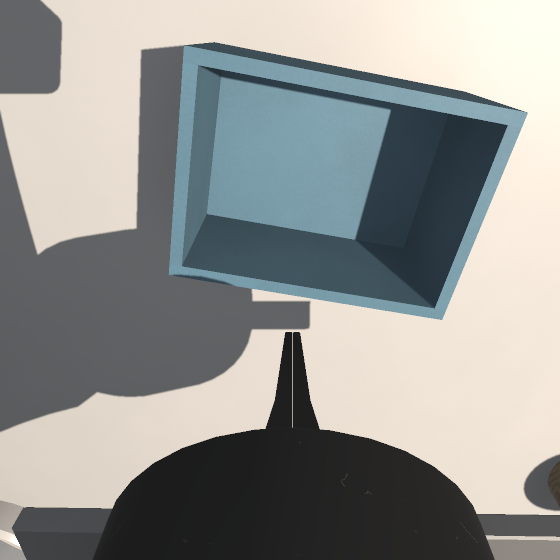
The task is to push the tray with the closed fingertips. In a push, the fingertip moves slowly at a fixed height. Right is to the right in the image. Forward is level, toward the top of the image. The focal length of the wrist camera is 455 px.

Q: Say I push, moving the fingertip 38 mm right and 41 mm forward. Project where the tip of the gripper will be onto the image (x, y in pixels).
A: [407, 249]

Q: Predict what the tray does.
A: It slides, and turns counterclockwise by about 25° (seen from above).

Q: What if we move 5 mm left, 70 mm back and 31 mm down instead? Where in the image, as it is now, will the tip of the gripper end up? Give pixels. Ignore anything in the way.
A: [280, 420]

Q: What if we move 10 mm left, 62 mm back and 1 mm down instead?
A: [269, 456]
